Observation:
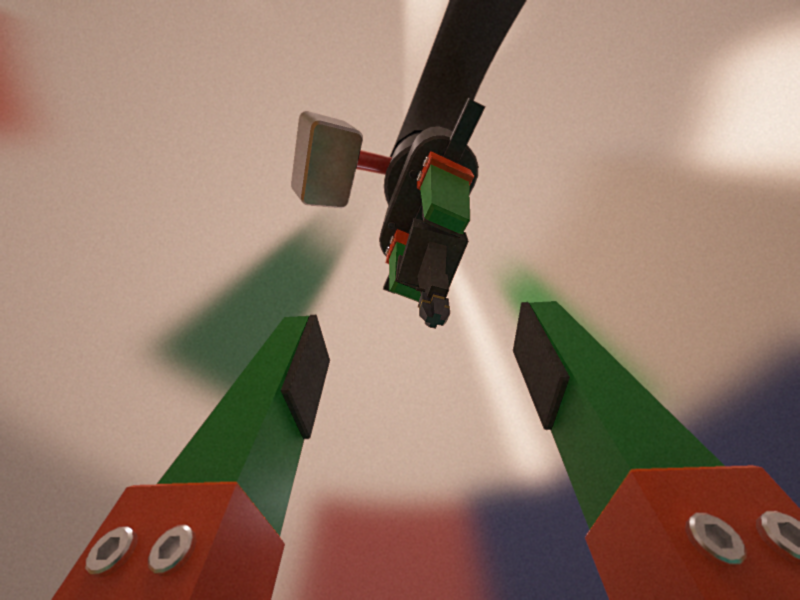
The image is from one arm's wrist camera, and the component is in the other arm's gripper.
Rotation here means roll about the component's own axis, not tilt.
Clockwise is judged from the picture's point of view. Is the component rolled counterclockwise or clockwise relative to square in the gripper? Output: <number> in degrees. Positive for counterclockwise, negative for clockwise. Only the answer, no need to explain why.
+8

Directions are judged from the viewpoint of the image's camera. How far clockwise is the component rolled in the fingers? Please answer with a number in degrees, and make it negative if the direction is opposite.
-8
